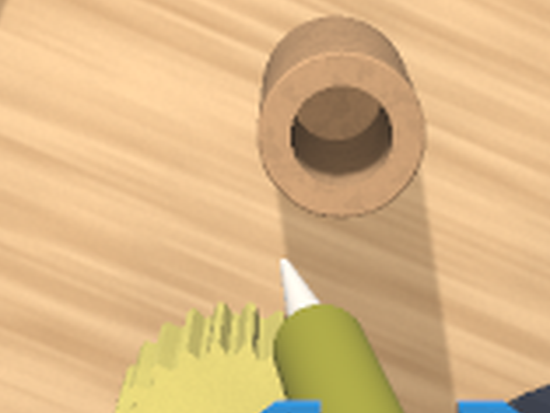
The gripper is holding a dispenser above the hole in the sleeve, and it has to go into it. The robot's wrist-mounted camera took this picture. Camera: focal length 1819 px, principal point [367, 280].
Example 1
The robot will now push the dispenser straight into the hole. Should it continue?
No. Tilt the dispenser's rear end 6 degrees left, pivoting on its leading end. Move the dispenser 7.8 mm right and 12.3 mm up in the image. Then slide it straight in.
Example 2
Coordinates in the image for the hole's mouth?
[341, 136]
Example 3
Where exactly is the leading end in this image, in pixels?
[284, 262]
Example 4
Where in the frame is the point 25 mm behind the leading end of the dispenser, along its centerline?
[307, 320]
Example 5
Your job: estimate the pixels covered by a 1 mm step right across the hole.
7.4
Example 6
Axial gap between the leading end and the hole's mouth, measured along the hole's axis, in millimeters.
Unclear from nearly end-on: about 17 to 43 mm. A side view would settle it.
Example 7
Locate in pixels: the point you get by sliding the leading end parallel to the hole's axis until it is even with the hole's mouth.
[285, 225]
